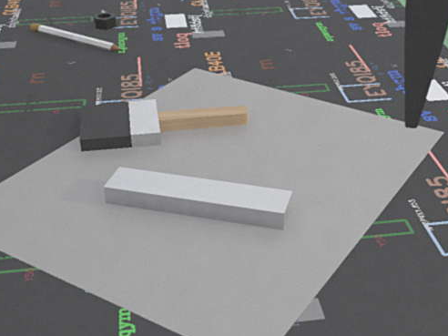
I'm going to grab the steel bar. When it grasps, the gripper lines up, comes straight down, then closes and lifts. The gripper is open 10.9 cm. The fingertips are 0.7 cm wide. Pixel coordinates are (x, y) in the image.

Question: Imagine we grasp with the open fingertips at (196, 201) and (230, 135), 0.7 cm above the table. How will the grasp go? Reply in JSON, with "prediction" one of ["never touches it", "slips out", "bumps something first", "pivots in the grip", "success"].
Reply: {"prediction": "bumps something first"}
